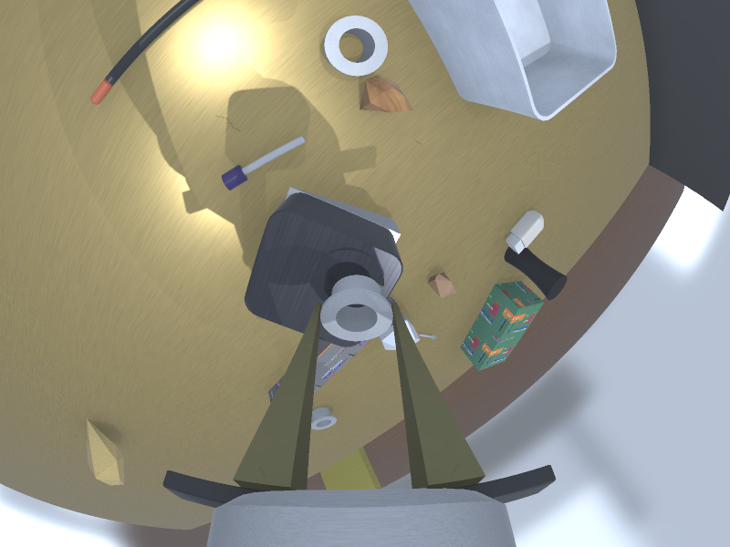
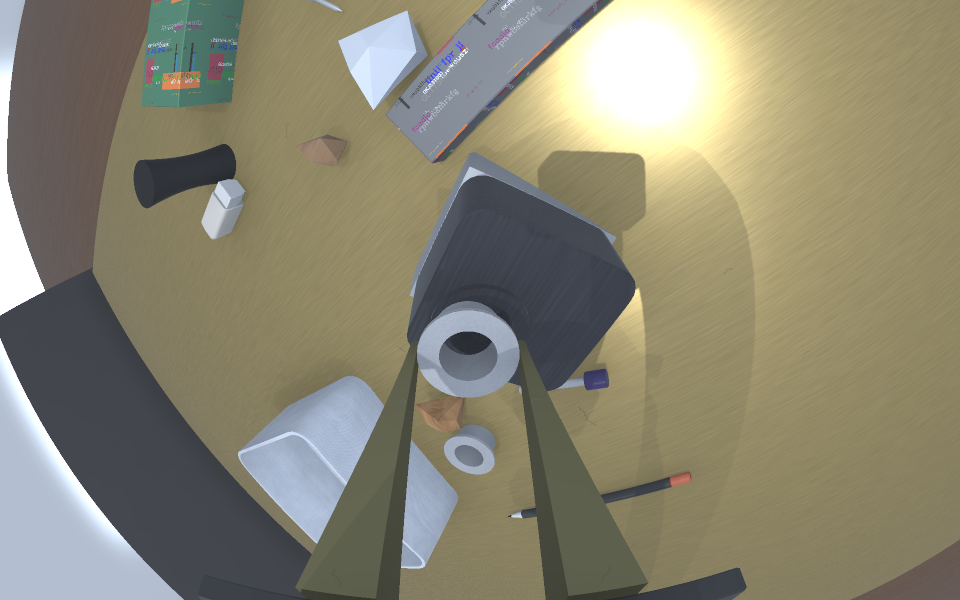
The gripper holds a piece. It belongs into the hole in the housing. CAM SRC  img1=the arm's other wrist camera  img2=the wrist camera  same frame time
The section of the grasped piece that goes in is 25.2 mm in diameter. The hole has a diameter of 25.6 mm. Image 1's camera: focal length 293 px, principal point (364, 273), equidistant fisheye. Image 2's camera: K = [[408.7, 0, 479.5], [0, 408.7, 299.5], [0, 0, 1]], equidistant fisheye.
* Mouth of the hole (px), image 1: (347, 284)
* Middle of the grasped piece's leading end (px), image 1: (356, 294)
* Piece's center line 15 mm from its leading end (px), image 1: (356, 315)
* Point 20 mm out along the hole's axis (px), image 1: (346, 306)
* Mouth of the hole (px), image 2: (480, 330)
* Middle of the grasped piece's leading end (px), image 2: (467, 332)
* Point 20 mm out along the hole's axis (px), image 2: (481, 367)
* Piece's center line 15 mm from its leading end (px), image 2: (468, 354)
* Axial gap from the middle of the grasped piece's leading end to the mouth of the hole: 4.9 mm
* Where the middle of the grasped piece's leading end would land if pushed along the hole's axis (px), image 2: (467, 324)
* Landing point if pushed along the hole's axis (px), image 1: (356, 289)
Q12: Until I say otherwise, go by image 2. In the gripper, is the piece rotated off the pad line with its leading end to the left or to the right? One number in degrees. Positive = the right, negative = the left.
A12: 0
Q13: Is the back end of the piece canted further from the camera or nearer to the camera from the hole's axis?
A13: Nearer
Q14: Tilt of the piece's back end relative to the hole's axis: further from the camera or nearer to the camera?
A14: Nearer
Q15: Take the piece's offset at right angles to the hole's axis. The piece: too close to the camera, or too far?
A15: Too close
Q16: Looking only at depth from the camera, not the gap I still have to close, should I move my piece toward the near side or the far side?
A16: Toward the far side.
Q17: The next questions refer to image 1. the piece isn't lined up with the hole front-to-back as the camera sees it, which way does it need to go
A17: forward, toward the camera
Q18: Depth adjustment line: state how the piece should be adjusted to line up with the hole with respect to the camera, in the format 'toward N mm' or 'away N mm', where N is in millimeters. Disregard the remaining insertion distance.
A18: toward 3.0 mm
